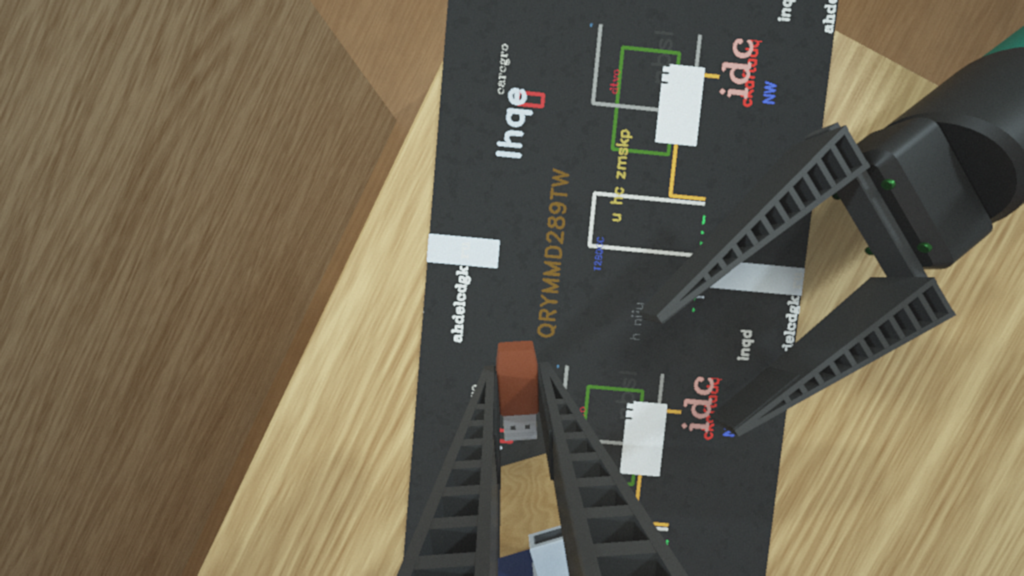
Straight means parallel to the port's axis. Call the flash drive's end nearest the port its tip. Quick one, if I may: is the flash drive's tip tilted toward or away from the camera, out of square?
Away
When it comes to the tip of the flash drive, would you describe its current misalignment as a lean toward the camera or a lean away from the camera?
Away
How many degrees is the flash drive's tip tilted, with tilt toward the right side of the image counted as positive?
-11.3°
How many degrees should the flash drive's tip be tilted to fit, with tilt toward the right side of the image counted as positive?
11.3°
